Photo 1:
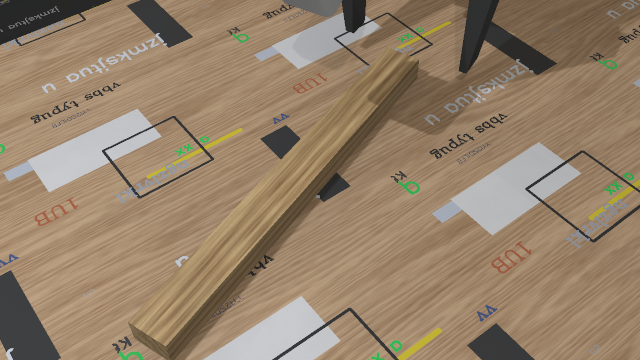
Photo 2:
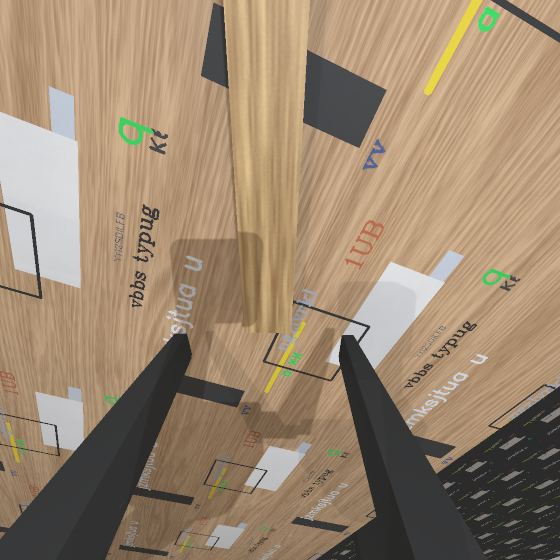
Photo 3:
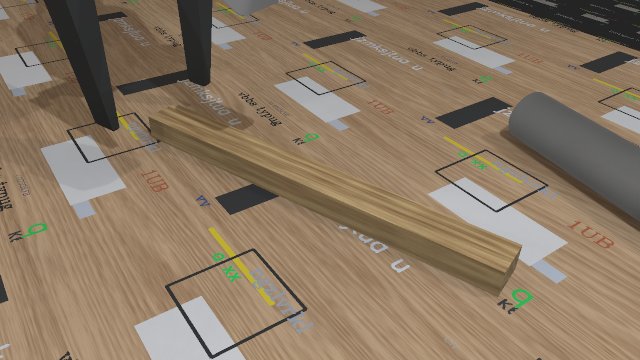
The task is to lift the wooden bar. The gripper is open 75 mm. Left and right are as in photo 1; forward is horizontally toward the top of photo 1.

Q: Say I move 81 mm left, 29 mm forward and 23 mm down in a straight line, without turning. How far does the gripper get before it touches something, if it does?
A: About 30 mm
